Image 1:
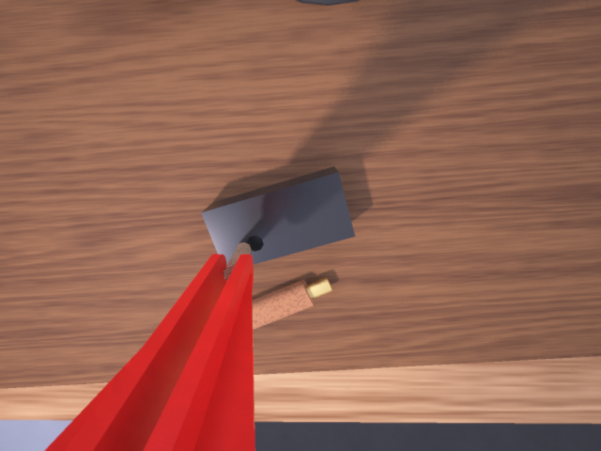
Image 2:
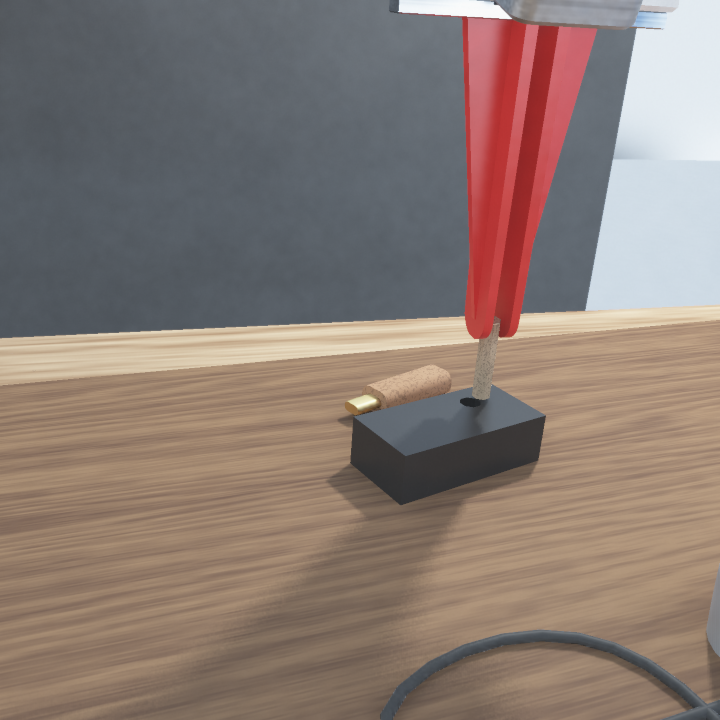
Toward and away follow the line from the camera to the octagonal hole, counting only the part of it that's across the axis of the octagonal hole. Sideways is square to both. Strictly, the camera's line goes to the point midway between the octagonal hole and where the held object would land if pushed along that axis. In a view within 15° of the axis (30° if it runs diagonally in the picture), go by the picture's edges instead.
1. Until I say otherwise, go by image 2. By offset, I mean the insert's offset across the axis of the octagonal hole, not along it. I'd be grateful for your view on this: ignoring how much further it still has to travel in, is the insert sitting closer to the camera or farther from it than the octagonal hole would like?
farther
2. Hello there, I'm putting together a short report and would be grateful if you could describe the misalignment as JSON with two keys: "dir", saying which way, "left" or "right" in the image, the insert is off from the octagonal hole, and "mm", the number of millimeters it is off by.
{"dir": "right", "mm": 4}
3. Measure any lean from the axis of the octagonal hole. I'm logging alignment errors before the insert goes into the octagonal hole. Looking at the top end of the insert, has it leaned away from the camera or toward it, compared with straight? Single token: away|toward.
toward
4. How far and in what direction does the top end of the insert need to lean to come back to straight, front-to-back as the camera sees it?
7° away from the camera
